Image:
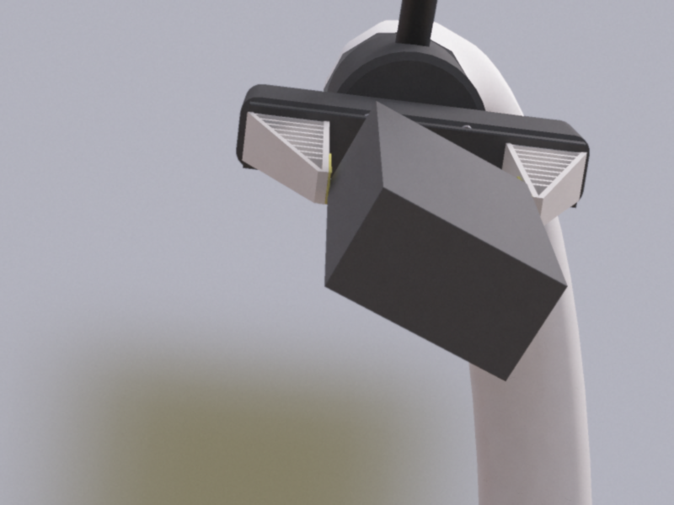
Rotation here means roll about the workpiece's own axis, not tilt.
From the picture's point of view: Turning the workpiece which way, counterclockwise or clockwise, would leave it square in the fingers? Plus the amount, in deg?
22° counterclockwise

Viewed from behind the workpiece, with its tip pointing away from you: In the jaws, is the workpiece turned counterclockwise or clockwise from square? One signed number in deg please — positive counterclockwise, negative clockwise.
22

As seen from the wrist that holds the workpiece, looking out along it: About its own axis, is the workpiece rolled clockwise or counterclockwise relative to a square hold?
Counterclockwise

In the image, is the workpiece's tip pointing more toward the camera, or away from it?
Toward
